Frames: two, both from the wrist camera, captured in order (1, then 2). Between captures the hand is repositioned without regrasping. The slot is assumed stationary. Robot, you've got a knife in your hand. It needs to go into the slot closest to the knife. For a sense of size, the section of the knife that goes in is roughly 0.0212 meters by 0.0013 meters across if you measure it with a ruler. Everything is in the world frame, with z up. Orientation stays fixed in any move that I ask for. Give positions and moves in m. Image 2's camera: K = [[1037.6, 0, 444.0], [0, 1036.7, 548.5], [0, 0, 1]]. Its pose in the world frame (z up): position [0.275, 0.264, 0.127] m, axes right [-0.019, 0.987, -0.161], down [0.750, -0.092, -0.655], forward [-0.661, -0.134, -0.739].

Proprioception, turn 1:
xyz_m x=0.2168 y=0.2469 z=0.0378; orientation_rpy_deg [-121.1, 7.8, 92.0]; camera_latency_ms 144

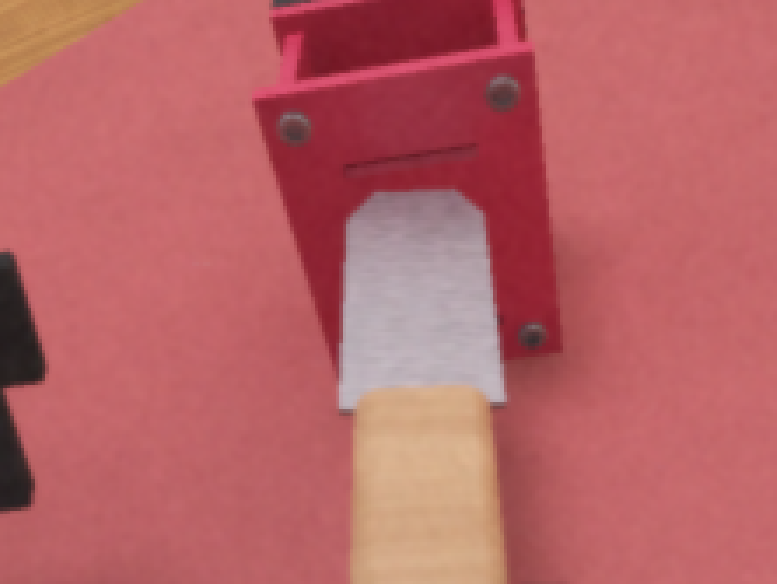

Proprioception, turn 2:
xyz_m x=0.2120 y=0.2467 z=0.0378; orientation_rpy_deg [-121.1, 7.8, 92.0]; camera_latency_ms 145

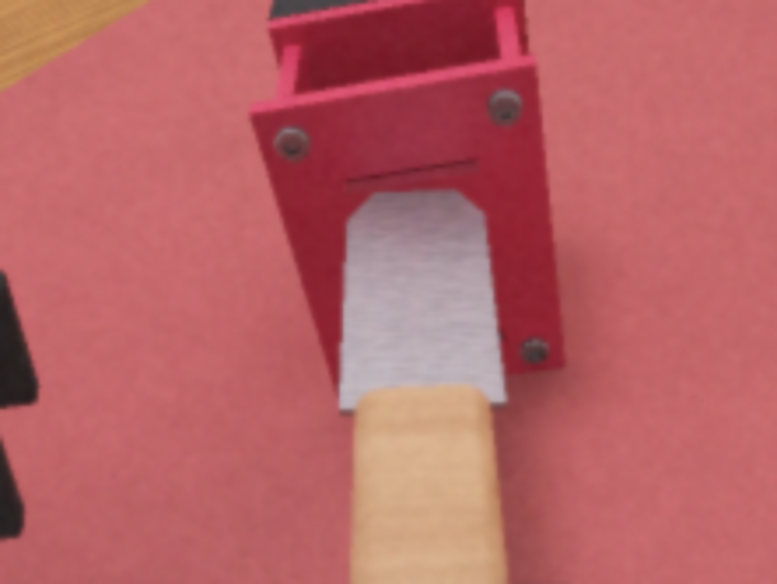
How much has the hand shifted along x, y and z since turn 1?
x=-0.0048 y=-0.0002 z=0.0000
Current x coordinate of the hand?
0.2120 m
